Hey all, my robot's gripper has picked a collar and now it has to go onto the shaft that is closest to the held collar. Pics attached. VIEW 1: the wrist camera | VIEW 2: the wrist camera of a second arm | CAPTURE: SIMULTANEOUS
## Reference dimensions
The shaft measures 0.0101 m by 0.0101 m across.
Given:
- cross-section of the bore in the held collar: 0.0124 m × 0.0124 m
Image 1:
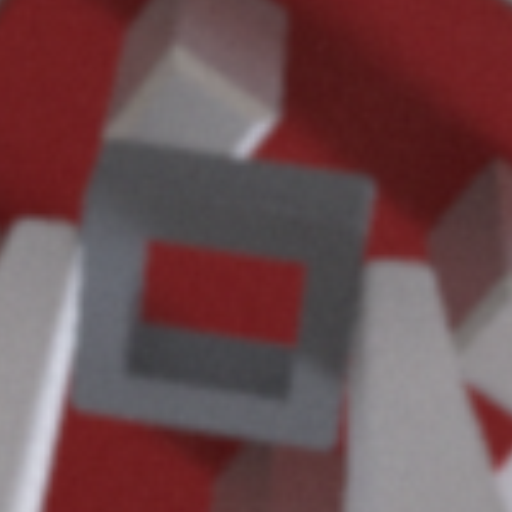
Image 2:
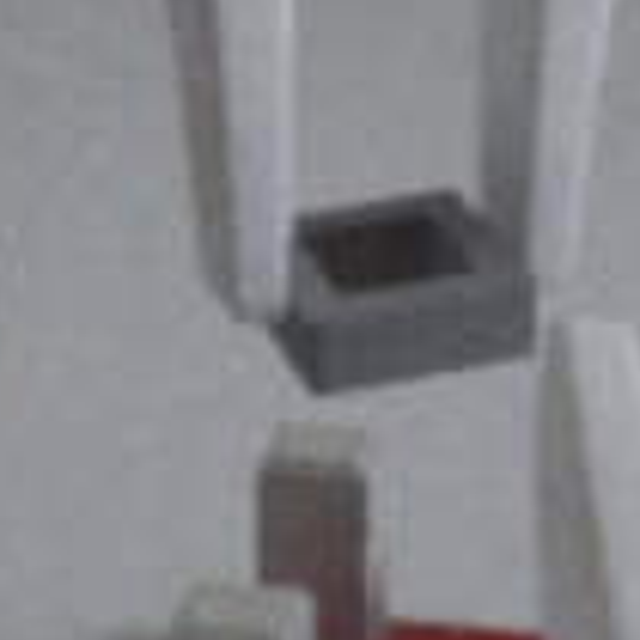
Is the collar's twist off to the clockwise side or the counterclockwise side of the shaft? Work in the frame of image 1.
counterclockwise
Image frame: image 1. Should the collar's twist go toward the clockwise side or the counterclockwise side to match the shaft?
clockwise
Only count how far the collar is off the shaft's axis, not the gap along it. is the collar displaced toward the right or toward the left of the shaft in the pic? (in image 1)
toward the right
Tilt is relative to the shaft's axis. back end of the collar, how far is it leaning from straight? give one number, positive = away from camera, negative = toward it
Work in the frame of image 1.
+6°
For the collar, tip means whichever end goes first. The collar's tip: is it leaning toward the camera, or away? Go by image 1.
toward
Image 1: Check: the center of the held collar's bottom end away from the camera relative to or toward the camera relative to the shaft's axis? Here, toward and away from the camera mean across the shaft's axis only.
away
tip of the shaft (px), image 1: (188, 133)
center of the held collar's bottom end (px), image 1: (226, 268)
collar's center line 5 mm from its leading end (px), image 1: (217, 305)
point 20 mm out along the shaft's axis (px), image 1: (170, 250)
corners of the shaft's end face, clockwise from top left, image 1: (177, 70), (256, 125), (200, 194), (121, 142)
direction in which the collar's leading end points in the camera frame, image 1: [0.13, -0.51, 0.85]
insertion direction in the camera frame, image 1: [0.04, -0.42, 0.90]
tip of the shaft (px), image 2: (322, 441)
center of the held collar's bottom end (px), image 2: (387, 325)
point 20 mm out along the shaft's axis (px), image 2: (323, 228)
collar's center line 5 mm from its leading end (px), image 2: (385, 274)
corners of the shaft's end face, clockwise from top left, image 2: (289, 421), (372, 428), (356, 461), (271, 454)
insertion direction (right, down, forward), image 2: [0.00, 0.95, 0.30]
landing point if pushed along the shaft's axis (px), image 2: (385, 456)
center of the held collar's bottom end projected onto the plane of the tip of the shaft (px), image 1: (234, 195)
